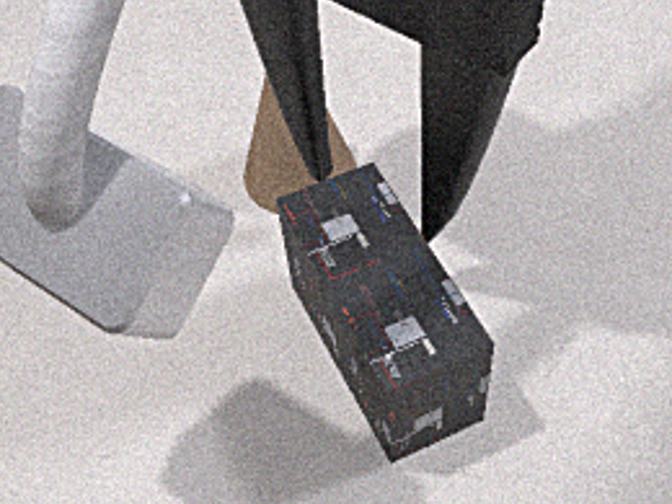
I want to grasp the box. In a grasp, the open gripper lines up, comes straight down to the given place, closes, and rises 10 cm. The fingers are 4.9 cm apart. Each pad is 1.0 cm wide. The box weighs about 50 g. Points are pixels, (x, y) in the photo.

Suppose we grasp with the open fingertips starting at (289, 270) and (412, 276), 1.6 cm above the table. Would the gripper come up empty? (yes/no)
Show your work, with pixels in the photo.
Way in: a finger hits the box at (275, 198).
Answer: yes
